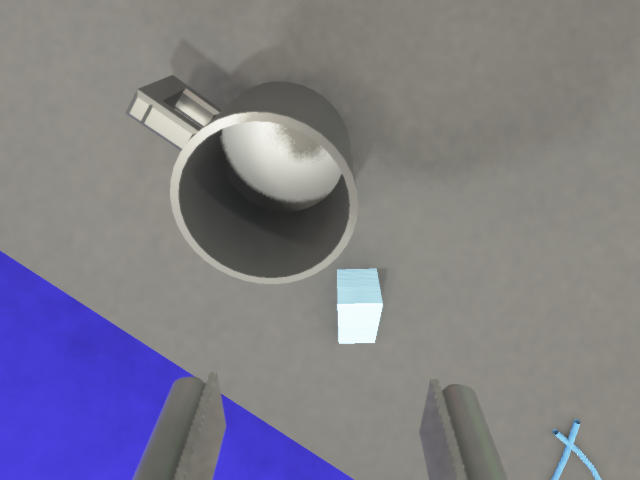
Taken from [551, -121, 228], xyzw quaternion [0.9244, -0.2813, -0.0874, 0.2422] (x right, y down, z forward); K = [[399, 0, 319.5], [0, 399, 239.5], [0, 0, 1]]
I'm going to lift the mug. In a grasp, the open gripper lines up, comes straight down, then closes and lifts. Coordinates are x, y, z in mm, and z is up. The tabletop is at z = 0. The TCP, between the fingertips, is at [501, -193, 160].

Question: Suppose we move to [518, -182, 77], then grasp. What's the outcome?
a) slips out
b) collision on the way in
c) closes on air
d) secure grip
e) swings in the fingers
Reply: c
